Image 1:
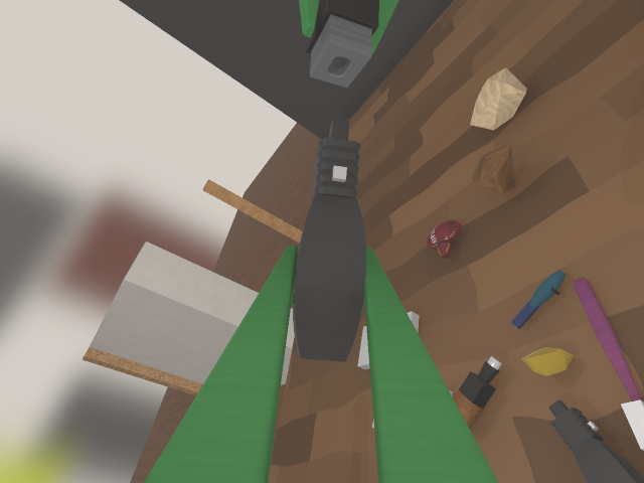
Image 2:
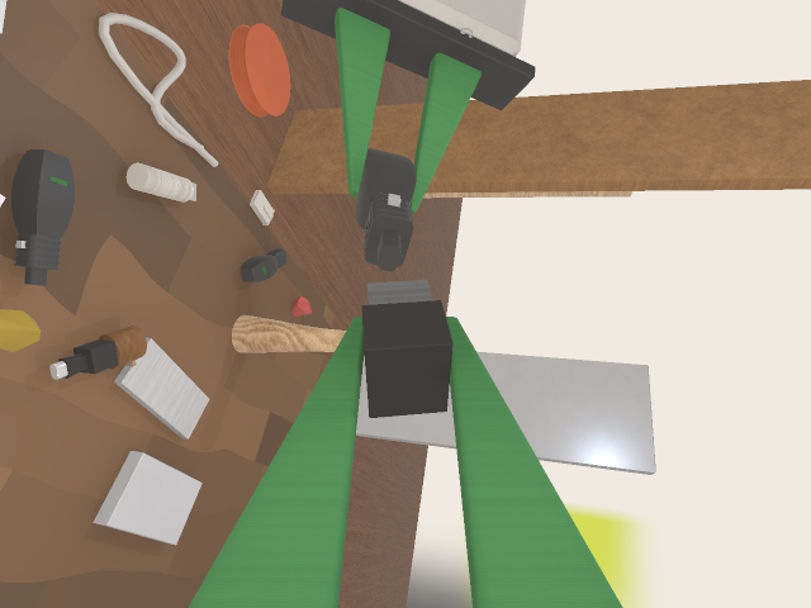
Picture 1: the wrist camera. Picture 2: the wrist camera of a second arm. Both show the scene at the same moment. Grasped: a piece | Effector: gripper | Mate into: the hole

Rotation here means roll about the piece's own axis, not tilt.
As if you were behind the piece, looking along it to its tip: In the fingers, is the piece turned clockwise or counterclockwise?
clockwise
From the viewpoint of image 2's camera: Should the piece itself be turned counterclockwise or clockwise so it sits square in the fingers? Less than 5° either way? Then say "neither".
clockwise
